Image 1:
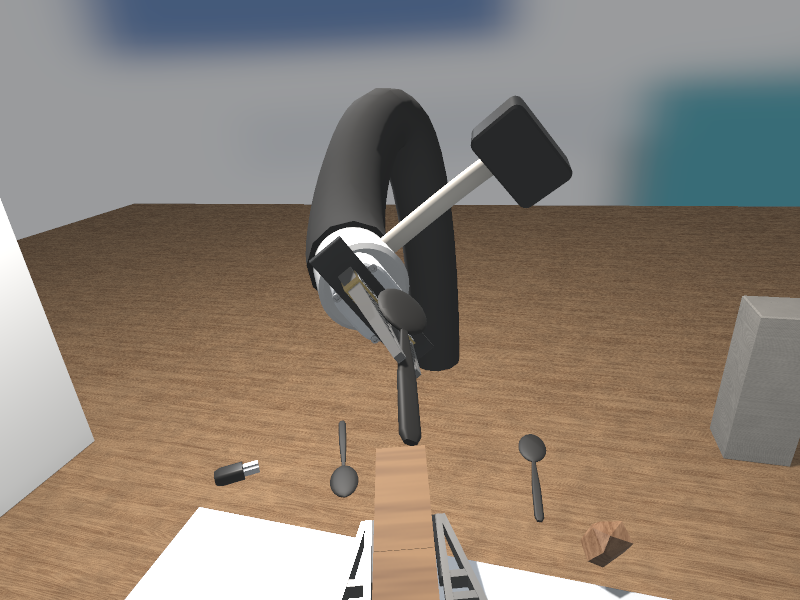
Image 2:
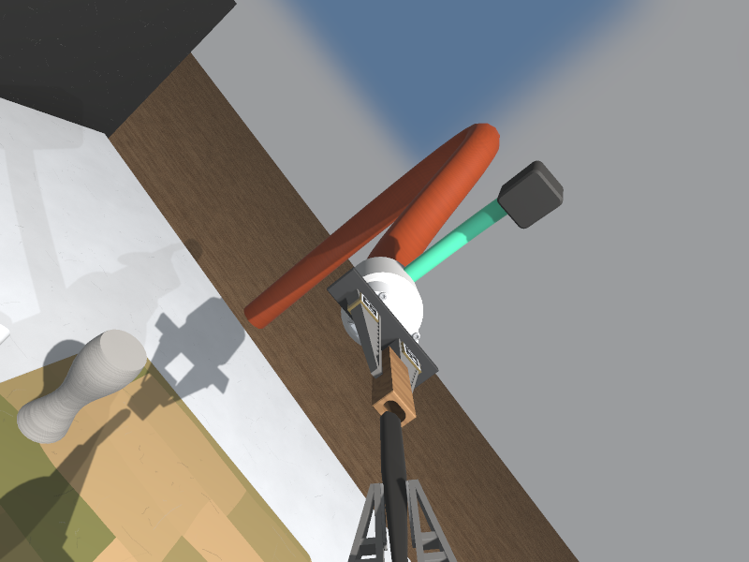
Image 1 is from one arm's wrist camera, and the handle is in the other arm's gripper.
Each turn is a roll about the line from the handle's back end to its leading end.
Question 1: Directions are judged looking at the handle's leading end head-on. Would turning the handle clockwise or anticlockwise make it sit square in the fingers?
clockwise
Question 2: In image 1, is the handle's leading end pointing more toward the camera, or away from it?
toward
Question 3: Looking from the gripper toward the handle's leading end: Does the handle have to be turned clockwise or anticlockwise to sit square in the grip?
anticlockwise
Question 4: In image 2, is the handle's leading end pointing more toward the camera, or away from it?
away
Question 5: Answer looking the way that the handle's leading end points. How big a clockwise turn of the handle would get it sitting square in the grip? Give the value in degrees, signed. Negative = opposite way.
-26
